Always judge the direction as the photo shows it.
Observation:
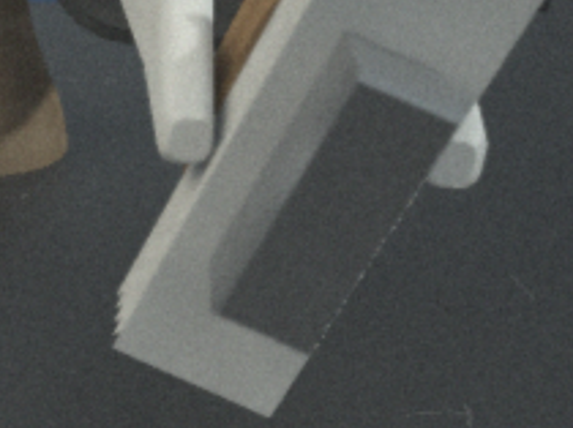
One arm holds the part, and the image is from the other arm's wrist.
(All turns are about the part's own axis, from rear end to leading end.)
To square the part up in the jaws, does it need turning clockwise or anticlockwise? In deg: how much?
20° anticlockwise
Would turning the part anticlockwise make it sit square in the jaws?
yes
